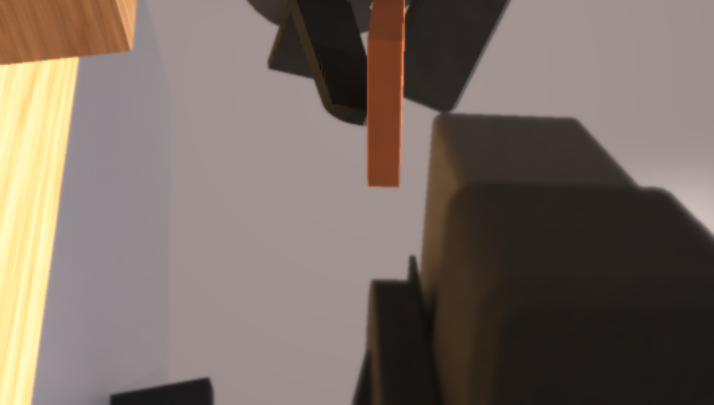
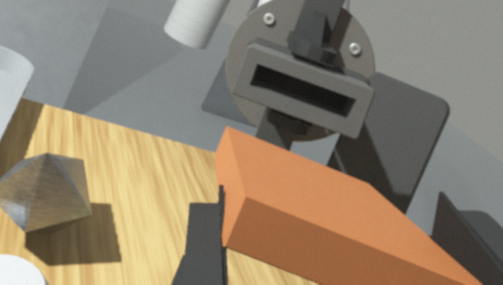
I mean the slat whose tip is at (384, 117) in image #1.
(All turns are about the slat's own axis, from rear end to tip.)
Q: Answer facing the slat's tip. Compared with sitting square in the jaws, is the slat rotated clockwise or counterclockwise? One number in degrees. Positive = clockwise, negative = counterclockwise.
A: -20
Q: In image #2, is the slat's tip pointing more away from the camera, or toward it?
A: Away
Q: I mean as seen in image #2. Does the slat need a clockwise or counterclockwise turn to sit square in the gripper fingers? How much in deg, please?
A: Counterclockwise, 20 degrees
